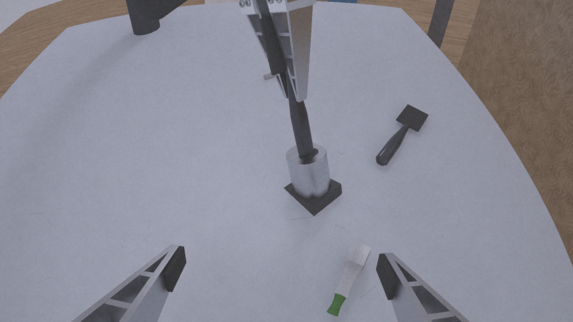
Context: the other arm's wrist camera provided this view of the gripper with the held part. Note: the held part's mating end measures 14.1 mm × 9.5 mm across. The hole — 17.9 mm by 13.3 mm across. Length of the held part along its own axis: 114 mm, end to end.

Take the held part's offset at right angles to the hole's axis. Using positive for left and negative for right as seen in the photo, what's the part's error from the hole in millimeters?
+2 mm
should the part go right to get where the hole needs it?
yes
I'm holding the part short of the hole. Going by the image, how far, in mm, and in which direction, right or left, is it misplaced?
2 mm, left
